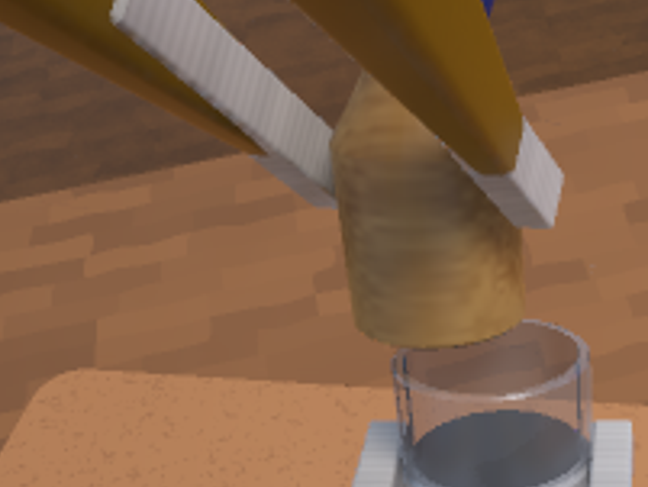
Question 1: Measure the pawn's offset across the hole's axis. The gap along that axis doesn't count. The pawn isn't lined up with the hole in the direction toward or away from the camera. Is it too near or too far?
Too far

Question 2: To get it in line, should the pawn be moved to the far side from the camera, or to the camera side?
To the camera side, 3 mm.

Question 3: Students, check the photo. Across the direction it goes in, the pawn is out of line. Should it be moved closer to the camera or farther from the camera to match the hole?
Closer

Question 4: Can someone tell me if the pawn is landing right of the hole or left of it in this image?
It's landing left of it.

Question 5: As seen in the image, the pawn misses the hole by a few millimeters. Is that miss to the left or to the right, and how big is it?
To the left, 6 mm
